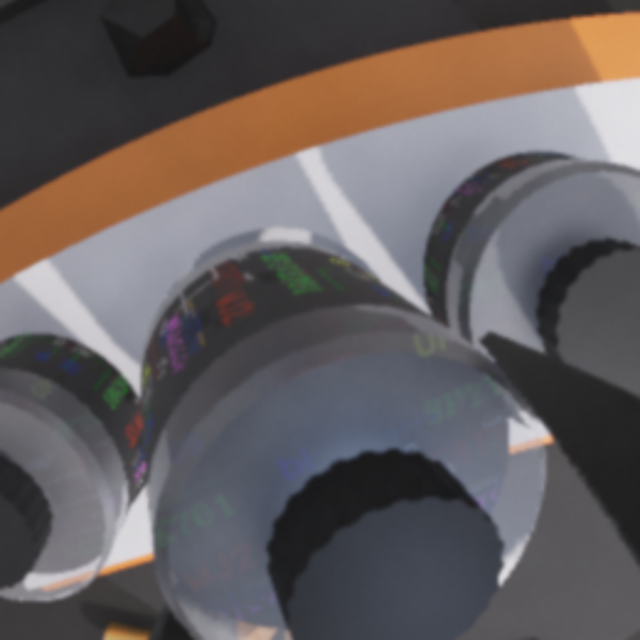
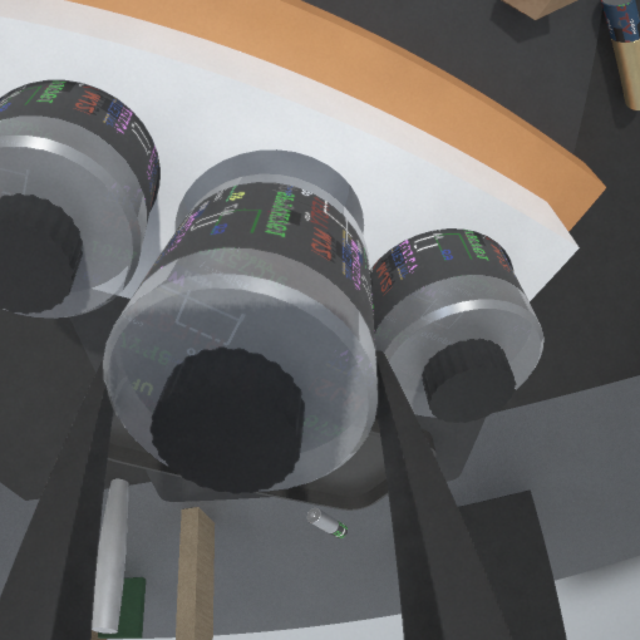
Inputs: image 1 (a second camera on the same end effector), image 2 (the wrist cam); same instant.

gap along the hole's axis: 15.4 mm
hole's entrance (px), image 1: (277, 351)
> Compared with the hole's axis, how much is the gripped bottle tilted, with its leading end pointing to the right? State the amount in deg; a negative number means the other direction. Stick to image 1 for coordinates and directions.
-16
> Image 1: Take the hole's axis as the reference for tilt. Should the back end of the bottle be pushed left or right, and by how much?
Left, 16°
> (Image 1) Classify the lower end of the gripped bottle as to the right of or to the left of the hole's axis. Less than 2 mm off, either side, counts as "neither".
neither
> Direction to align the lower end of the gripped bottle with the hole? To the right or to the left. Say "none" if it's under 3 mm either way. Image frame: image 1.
none
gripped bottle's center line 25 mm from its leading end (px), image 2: (261, 304)
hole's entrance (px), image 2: (270, 234)
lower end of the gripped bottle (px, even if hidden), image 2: (271, 264)
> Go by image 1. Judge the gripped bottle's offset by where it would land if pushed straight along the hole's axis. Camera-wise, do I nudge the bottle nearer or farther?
farther
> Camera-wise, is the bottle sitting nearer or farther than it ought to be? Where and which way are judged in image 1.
nearer
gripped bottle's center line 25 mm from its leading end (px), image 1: (297, 413)
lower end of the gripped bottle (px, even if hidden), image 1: (272, 368)
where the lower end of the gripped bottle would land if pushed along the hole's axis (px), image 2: (269, 236)
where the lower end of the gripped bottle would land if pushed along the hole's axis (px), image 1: (275, 348)
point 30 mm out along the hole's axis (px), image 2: (274, 292)
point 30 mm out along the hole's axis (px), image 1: (270, 395)
